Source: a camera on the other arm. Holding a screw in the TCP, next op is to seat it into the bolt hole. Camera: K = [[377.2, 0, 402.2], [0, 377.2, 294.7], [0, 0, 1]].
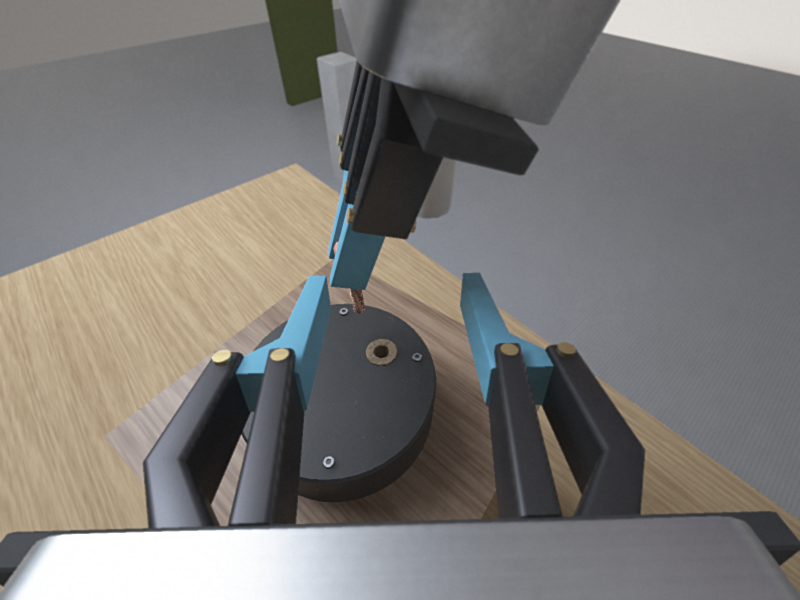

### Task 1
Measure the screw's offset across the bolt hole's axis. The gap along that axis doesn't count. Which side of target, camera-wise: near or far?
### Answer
Far.

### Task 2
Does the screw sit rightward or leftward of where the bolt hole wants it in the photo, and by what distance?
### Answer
Leftward, 9.1 mm

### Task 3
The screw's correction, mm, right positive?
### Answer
9.1 mm

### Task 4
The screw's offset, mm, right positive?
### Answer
-9.1 mm
